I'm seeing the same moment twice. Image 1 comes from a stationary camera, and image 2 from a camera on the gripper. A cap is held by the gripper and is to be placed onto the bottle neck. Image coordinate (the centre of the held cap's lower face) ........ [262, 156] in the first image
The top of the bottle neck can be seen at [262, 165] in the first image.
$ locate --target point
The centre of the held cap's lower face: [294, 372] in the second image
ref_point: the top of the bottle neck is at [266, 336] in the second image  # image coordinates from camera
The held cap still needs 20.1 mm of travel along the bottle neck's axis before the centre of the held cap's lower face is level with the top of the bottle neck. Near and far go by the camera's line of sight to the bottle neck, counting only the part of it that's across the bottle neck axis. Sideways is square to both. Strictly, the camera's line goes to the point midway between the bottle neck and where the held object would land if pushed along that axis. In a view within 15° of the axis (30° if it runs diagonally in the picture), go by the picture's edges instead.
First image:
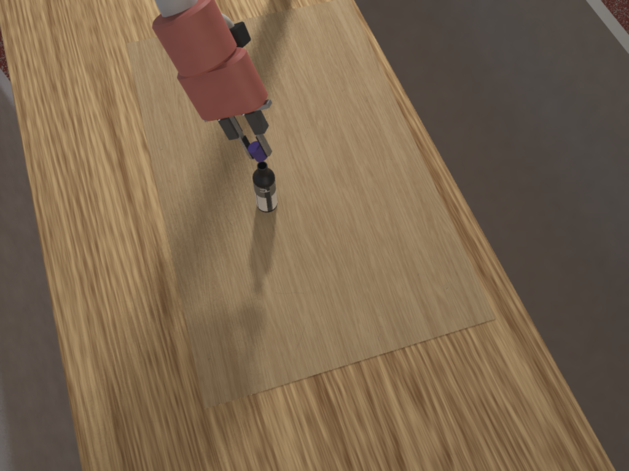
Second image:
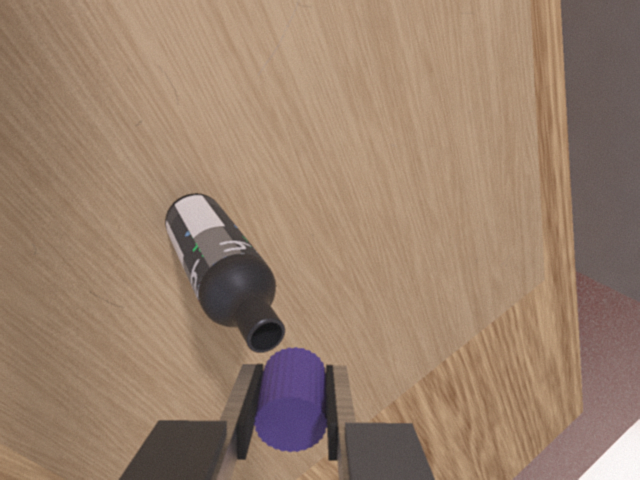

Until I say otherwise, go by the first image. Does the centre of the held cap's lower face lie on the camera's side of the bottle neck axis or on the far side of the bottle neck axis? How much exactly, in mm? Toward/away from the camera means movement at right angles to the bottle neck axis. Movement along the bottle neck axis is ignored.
Far side, 0.7 mm

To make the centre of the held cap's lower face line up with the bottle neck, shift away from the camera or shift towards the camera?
Towards

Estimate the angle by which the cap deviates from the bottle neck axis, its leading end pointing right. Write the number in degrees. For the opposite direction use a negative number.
25

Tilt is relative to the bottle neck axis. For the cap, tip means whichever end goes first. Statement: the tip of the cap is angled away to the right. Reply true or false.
true

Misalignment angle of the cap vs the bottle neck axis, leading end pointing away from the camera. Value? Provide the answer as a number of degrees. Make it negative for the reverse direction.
-13

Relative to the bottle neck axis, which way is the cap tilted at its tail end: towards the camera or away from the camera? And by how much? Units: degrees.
Away, 13 degrees

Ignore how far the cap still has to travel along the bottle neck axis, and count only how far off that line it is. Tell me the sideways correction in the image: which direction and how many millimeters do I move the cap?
Left, 1.3 mm

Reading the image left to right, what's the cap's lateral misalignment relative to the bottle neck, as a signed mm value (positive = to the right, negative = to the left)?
+1.3 mm
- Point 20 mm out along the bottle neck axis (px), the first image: [261, 157]
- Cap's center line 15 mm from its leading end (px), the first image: [256, 149]
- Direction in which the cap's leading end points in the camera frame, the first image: [0.43, 0.50, 0.76]
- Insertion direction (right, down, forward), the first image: [-0.02, 0.41, 0.91]
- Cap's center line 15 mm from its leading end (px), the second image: [291, 411]
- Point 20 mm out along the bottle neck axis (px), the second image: [291, 376]
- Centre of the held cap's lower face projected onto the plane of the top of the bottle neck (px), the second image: [269, 333]
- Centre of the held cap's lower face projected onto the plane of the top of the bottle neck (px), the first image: [263, 165]

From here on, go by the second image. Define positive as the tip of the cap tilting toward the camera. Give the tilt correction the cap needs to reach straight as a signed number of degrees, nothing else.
16

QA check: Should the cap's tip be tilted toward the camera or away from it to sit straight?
The tip should be tilted 16° toward the camera.
